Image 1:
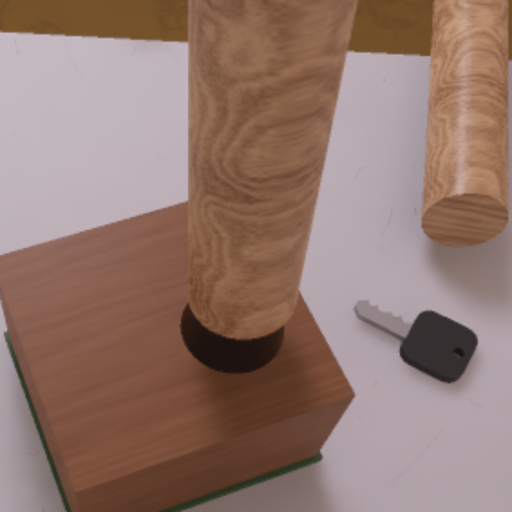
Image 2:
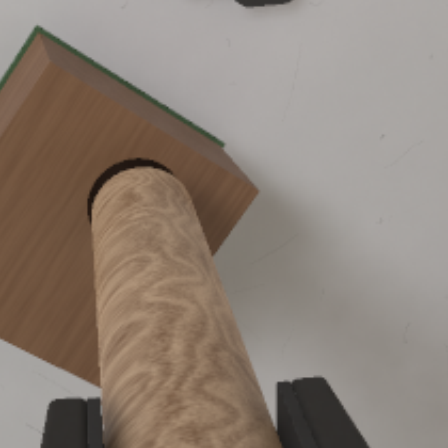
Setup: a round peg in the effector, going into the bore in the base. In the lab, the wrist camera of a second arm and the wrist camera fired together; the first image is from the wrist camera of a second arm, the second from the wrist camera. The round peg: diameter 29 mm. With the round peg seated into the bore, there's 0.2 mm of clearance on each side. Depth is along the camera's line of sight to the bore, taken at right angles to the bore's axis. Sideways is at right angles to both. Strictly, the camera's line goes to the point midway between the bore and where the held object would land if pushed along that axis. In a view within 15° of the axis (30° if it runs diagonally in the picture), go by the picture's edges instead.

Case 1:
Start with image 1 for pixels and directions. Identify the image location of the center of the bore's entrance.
(232, 327)
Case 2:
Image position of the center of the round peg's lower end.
(242, 294)
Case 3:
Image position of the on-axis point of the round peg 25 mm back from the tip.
(248, 231)
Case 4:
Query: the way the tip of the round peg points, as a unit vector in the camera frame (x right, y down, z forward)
[0.06, 0.48, 0.88]
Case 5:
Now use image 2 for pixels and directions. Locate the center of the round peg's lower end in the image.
(142, 215)
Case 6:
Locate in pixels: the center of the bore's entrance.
(135, 204)
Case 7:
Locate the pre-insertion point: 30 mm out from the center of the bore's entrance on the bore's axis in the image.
(156, 247)
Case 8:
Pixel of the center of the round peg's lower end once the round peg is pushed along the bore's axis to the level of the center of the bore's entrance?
(133, 197)
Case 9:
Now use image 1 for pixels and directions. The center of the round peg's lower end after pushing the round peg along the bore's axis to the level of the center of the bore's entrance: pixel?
(234, 320)
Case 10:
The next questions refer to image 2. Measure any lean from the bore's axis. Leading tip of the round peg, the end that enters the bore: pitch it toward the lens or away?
Toward the lens
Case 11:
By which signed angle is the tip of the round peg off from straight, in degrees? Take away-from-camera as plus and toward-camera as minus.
+3°
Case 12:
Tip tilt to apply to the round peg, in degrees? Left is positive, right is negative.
+5°
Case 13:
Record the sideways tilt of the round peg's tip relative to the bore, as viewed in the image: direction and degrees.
Right, 5°
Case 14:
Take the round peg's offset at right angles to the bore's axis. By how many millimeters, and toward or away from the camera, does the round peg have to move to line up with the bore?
2.3 mm away from the camera.
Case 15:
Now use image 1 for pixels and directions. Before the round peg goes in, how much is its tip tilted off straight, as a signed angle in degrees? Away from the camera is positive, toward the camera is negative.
-3°
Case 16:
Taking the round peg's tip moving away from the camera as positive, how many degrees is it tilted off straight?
-3°
